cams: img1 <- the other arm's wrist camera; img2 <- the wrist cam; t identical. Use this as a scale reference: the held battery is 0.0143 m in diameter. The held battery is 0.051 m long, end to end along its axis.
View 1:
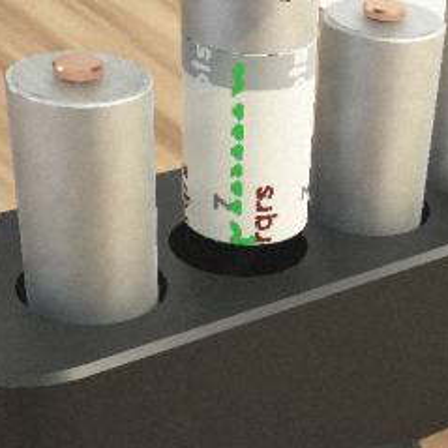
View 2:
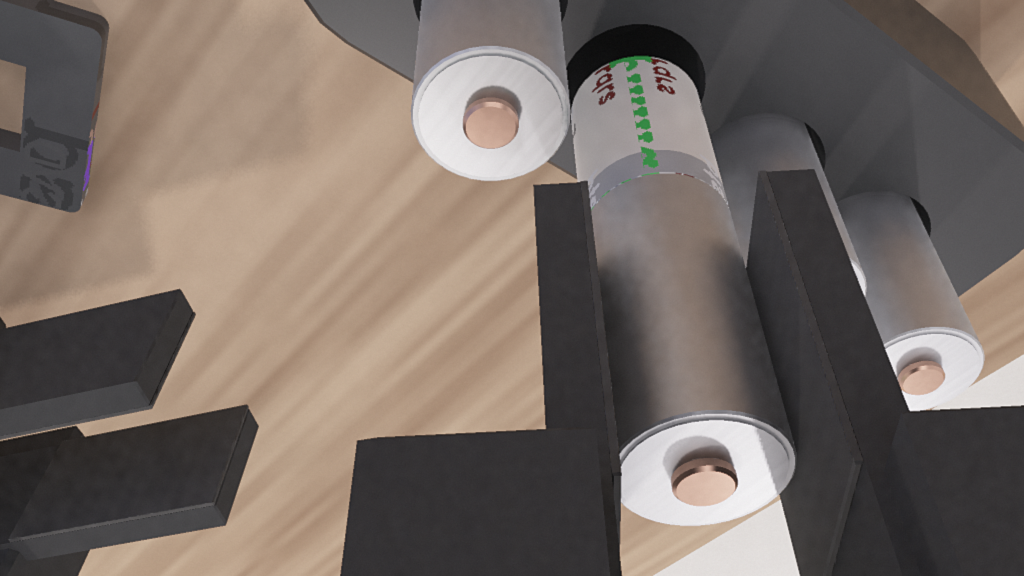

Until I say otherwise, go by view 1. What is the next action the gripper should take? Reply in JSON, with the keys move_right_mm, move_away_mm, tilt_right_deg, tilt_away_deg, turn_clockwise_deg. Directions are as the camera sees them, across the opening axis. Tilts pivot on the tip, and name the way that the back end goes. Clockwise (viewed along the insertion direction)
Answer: {"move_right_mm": -0.7, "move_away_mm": 0.3, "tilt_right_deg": 0, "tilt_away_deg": 0, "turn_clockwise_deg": 0}
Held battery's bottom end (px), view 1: (245,218)
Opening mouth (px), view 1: (238,242)
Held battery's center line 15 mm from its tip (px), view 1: (248,89)
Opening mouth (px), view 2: (632,89)
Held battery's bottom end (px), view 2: (634,111)
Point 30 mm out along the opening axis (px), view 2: (665,266)
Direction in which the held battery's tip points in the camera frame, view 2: [-0.02, -0.68, 0.73]
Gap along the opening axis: 0.32 cm
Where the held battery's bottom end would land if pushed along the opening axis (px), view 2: (631,95)
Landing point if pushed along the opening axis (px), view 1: (244,244)

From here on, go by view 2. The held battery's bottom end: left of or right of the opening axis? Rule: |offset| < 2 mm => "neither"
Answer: neither
